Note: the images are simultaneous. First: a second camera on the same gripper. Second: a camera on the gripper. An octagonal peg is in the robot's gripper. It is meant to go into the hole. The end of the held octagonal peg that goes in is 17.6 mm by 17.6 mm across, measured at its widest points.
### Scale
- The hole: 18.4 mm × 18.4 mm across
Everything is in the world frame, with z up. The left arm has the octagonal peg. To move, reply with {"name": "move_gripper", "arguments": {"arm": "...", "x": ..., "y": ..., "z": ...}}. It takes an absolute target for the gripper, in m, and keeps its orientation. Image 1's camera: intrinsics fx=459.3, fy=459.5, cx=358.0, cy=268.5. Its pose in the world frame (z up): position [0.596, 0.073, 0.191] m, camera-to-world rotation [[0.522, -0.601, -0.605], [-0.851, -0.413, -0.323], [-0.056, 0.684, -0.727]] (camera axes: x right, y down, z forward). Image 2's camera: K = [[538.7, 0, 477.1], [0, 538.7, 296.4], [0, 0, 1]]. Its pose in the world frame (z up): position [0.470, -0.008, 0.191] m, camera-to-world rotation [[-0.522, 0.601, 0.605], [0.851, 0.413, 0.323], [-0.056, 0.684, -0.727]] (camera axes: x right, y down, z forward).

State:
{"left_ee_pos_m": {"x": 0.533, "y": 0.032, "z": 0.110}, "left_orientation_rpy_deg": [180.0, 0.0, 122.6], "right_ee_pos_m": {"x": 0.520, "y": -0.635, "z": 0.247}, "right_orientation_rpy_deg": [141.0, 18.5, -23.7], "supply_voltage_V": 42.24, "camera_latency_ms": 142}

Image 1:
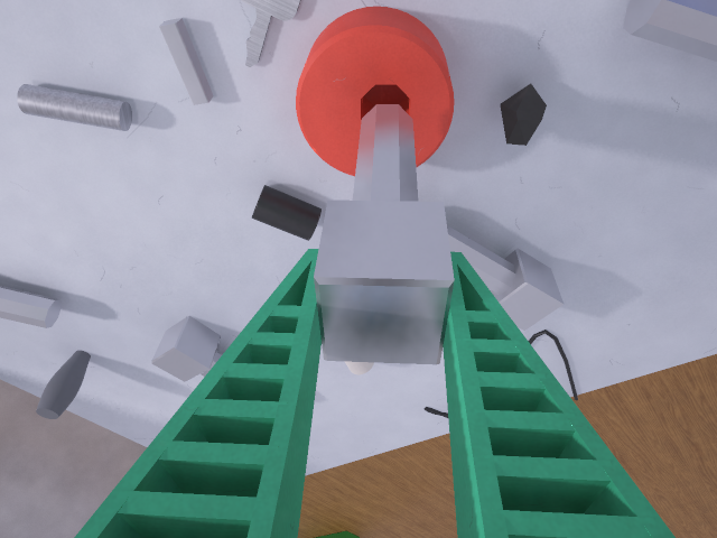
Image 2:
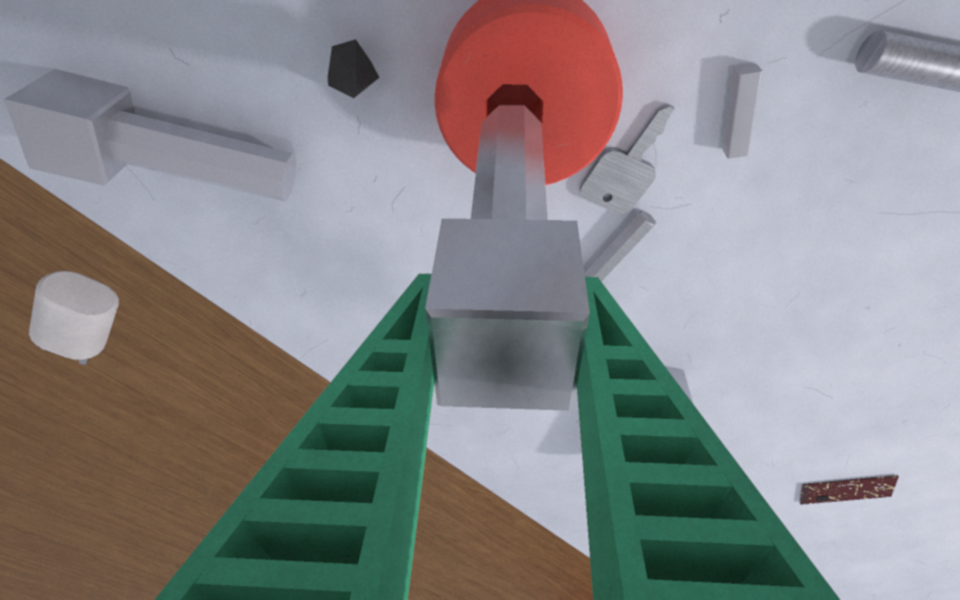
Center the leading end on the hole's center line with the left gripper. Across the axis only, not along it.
{"name": "move_gripper", "arguments": {"arm": "left", "x": 0.533, "y": 0.033, "z": 0.110}}
